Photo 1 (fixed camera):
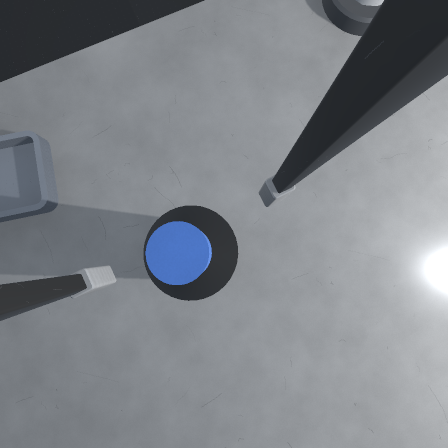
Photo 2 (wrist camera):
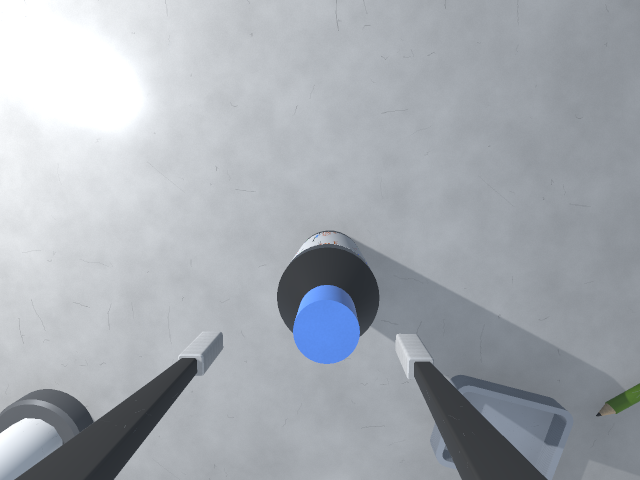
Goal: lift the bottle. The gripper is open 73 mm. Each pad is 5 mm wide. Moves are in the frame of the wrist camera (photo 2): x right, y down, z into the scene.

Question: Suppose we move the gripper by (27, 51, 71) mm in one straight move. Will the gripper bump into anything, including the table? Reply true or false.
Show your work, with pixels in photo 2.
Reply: Path of the gripper's tip: (308, 341) to (353, 384)
Height above the table: 159 mm to 93 mm
Nothing is in the way.
Answer: false
